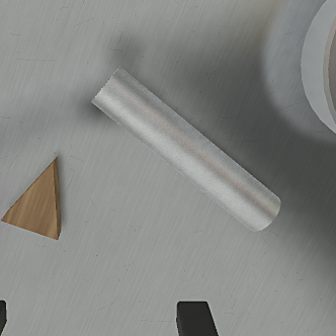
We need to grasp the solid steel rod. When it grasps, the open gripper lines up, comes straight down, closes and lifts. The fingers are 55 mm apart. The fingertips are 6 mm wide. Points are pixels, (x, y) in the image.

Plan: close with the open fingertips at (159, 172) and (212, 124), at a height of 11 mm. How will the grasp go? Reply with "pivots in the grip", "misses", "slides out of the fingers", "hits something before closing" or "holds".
holds
